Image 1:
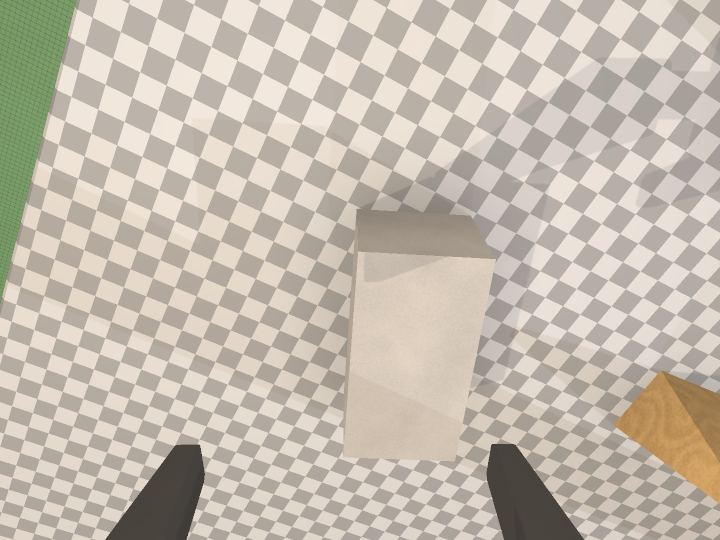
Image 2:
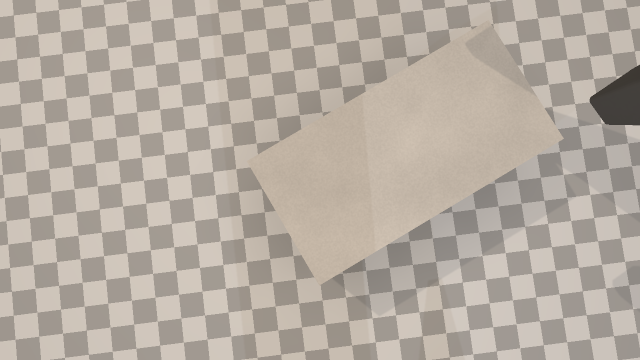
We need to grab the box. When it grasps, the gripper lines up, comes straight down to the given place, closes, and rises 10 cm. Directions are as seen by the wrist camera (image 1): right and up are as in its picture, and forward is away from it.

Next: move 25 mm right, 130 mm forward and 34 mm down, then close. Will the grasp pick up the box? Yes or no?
No

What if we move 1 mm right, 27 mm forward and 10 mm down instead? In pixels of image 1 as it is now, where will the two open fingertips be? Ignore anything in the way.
(230, 460) and (470, 459)

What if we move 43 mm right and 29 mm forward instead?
(361, 427) and (598, 427)
